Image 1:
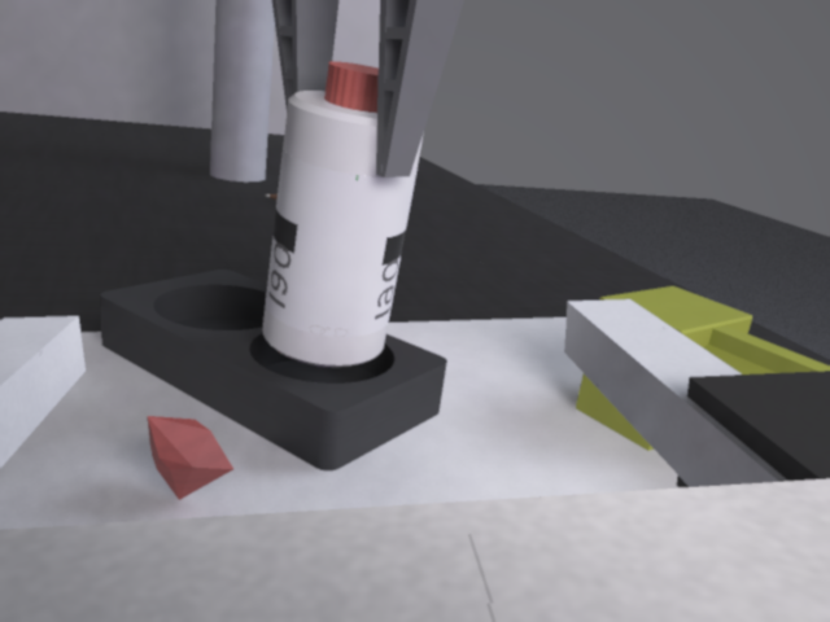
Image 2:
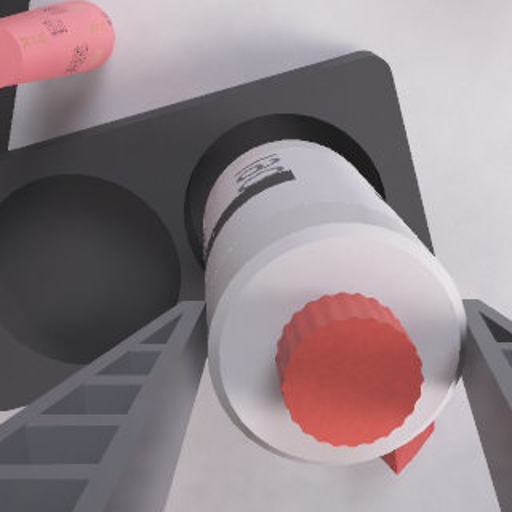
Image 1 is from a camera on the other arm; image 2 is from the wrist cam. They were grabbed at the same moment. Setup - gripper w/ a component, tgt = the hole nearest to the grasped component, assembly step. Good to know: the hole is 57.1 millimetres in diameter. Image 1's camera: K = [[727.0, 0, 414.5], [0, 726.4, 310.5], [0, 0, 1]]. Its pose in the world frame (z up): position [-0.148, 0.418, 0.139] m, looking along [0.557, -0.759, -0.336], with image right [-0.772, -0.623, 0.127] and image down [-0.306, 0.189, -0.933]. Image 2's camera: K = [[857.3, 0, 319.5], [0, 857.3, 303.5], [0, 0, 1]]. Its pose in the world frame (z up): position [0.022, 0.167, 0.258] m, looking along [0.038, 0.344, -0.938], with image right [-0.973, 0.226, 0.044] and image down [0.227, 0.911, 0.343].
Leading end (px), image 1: (323, 339)
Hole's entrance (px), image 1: (323, 351)
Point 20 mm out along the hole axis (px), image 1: (327, 303)
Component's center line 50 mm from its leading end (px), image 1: (341, 218)
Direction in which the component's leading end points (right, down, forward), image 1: [-0.18, 0.90, 0.40]
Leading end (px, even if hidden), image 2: (289, 224)
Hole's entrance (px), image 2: (285, 216)
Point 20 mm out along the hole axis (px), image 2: (286, 235)
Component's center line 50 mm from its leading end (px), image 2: (312, 282)
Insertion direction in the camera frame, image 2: [-0.04, -0.34, 0.94]
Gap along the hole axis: 6 mm
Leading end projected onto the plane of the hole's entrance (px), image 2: (289, 219)
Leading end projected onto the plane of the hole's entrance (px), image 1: (322, 352)
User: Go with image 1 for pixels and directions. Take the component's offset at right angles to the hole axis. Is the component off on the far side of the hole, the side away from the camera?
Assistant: No
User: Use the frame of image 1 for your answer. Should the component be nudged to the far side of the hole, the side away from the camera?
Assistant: Yes
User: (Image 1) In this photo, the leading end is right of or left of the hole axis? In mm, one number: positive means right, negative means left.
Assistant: 0
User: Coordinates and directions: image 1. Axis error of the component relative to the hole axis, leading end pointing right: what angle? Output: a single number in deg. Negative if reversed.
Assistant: -3
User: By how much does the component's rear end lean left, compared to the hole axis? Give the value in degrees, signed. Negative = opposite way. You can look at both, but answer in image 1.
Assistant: -3
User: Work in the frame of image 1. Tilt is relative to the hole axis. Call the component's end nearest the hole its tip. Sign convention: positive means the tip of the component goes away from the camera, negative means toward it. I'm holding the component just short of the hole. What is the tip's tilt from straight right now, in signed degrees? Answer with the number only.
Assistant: 4
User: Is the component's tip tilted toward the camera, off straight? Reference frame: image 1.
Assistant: No.
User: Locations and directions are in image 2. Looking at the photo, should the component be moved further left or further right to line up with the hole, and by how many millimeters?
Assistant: Further left, 1 mm
